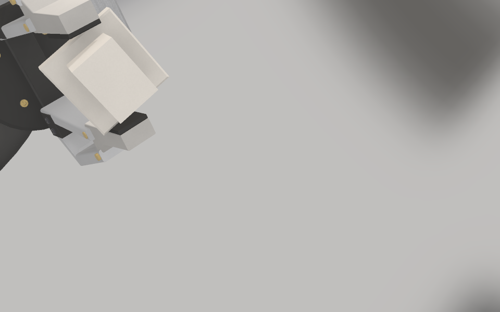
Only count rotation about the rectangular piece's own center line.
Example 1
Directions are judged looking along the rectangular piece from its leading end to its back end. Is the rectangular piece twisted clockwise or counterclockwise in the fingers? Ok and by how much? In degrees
Counterclockwise, 15.7°
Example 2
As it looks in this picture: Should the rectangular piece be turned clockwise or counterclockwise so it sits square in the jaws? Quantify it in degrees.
Clockwise, 15.7°
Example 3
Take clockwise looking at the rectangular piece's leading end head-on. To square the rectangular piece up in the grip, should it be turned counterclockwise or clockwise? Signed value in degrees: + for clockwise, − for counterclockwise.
15.7
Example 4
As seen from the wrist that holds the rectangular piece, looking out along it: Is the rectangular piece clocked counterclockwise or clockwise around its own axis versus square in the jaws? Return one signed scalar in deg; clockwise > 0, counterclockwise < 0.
15.7
